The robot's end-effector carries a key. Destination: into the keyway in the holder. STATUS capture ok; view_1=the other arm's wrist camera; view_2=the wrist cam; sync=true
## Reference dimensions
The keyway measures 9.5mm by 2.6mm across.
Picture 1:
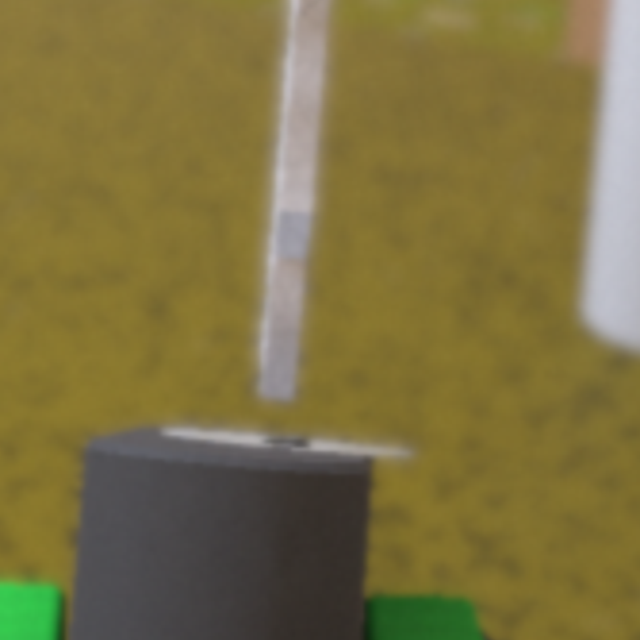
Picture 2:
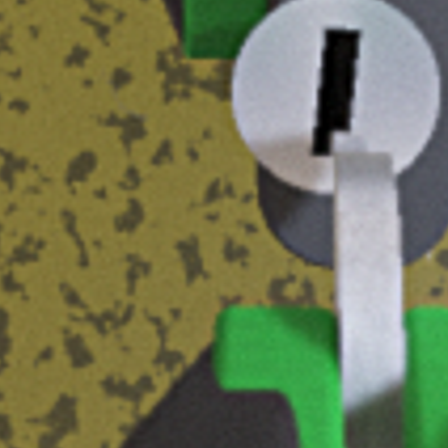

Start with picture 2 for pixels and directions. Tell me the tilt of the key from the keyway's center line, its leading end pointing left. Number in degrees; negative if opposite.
-1
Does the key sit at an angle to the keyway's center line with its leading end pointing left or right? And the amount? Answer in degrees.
Right, 1 degree
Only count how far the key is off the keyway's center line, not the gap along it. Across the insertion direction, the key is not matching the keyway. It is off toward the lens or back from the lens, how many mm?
Back from the lens, 3.6 mm.
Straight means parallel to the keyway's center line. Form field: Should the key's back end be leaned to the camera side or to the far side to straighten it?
The back end should be leaned 2° to the far side.
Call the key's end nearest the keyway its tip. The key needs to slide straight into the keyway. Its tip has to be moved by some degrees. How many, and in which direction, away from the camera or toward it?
2 degrees, toward the camera.
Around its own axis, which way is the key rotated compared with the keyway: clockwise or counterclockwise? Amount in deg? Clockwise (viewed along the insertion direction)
Counterclockwise, 6 degrees
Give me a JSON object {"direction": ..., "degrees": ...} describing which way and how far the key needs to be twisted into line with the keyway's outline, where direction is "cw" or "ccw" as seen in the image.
{"direction": "cw", "degrees": 6}
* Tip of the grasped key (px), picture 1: (276, 398)
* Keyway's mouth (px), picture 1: (287, 443)
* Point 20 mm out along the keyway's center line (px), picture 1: (311, 100)
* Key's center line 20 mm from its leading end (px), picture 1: (304, 66)
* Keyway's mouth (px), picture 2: (336, 92)
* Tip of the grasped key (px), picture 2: (346, 151)
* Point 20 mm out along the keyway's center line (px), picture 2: (347, 185)
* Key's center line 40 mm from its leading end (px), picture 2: (367, 368)
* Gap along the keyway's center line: 2.4 mm
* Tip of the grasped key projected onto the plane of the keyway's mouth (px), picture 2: (345, 140)
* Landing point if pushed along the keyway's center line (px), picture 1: (273, 439)
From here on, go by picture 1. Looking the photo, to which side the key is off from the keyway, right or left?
Left
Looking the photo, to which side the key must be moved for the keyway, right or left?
Right
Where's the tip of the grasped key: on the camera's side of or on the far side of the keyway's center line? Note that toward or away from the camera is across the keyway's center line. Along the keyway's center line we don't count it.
Far side
